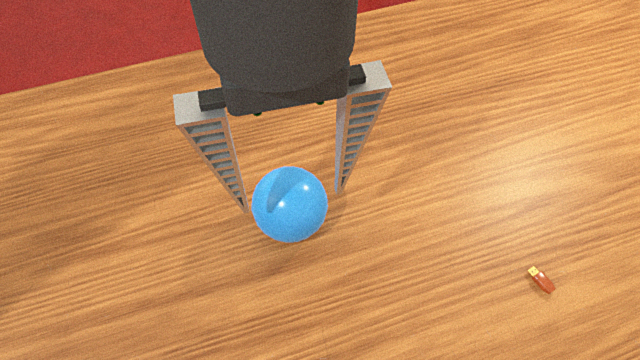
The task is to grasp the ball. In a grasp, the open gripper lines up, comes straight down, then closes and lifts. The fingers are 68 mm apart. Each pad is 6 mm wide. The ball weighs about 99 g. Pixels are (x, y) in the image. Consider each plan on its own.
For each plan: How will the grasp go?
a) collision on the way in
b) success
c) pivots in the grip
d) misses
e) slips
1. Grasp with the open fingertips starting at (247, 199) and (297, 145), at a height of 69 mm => d
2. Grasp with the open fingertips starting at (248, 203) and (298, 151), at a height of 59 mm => e
